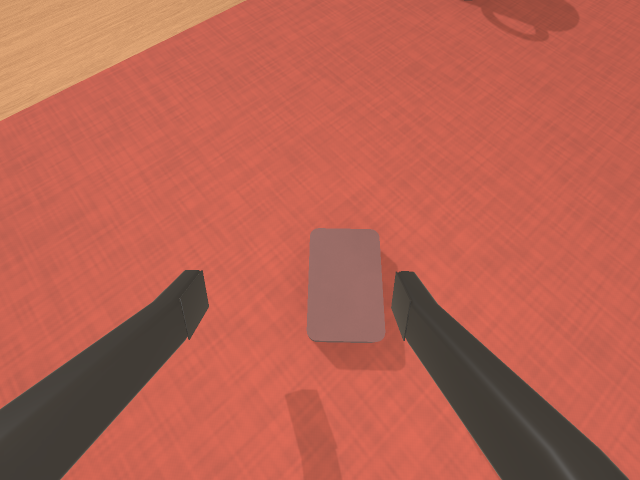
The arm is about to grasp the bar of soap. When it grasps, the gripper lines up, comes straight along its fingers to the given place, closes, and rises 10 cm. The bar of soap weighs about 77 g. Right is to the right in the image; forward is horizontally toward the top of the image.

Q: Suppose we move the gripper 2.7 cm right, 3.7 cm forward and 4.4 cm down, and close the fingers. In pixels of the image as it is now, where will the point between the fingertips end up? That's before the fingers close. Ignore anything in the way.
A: (342, 250)

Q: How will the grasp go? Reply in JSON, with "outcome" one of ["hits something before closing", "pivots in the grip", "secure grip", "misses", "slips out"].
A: {"outcome": "secure grip"}

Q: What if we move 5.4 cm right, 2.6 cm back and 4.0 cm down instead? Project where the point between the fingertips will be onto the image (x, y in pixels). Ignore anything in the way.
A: (389, 344)

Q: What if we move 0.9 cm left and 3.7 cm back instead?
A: (279, 365)

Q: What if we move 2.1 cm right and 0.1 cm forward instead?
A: (338, 286)

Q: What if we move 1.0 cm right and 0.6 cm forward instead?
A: (318, 277)

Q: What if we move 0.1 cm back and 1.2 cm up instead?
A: (298, 285)

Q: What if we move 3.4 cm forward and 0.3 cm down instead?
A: (301, 231)

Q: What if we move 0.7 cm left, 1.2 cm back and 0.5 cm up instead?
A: (284, 310)
